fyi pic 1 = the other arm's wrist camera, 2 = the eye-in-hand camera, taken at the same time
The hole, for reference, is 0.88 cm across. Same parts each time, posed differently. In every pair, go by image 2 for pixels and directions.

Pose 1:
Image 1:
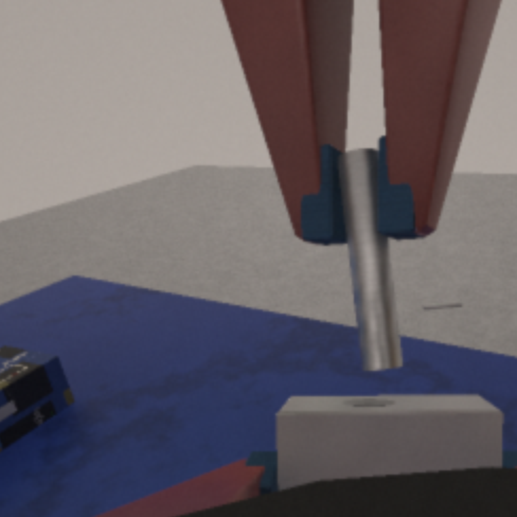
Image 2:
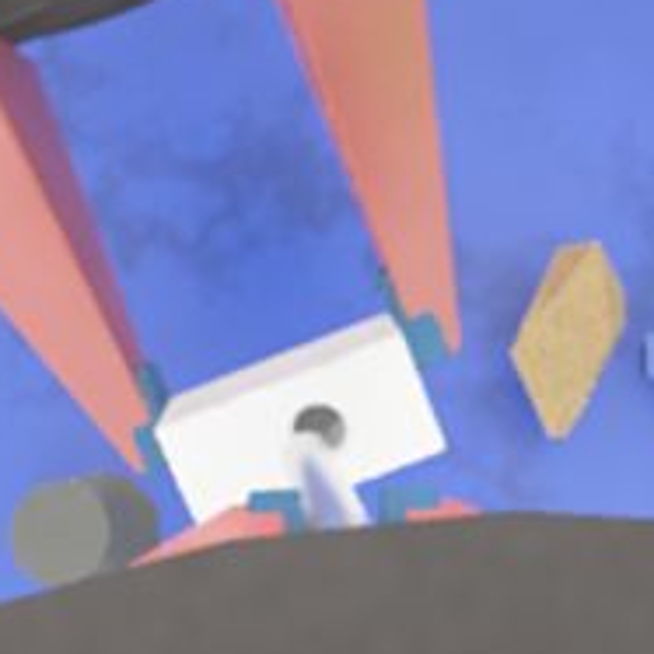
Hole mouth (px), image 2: [319, 431]
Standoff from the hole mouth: 6.9 mm

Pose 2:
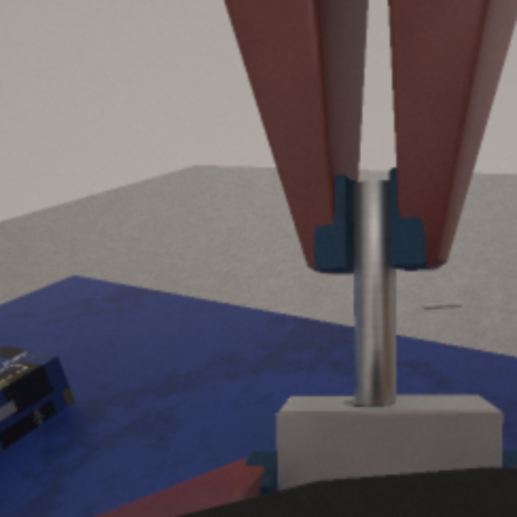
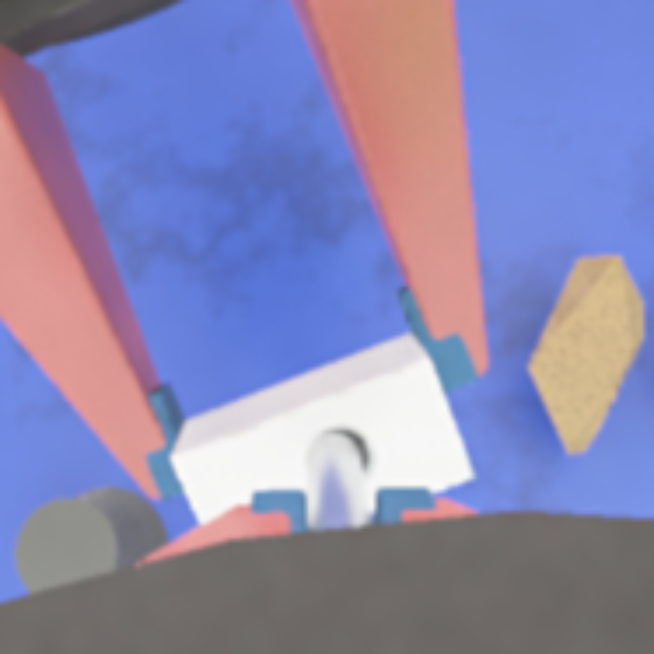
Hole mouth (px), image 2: [342, 459]
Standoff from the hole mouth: 0.1 mm

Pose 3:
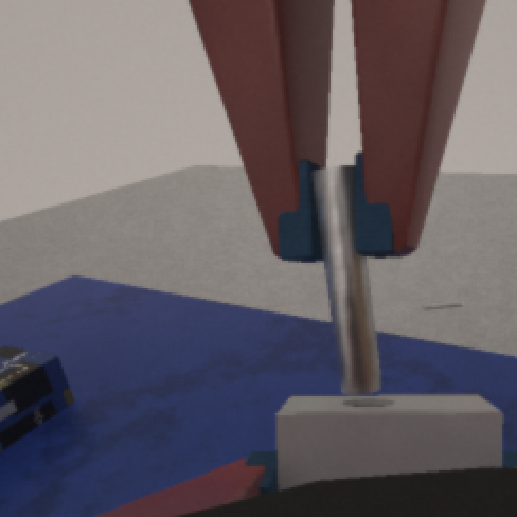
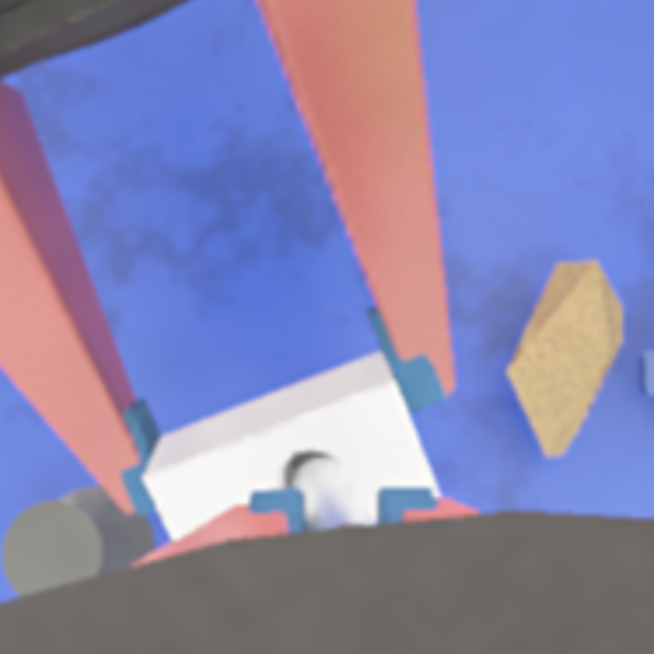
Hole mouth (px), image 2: [310, 478]
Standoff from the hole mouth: 2.8 mm

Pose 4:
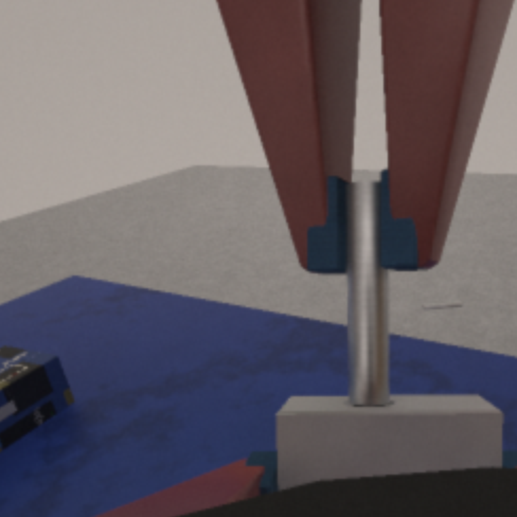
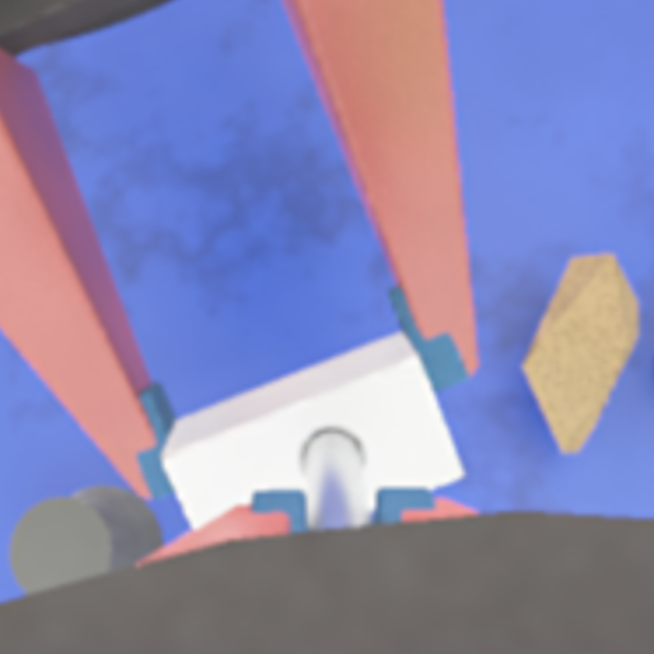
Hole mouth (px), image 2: [332, 458]
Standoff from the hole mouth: 0.2 mm

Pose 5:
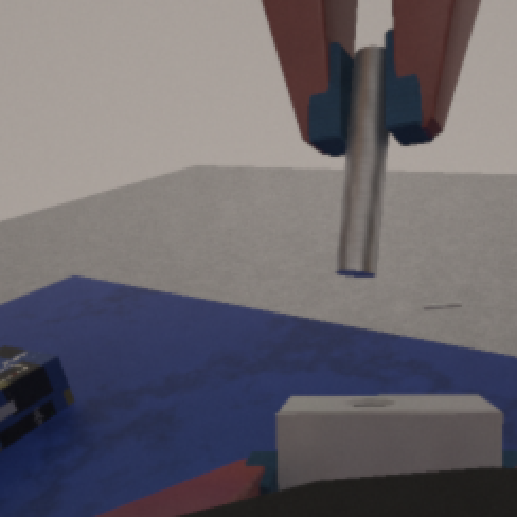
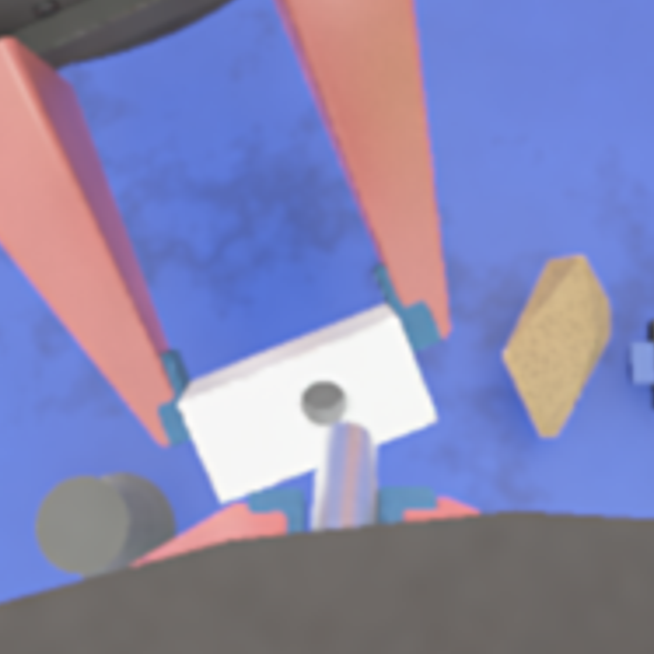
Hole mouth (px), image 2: [324, 404]
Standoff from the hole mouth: 25.8 mm
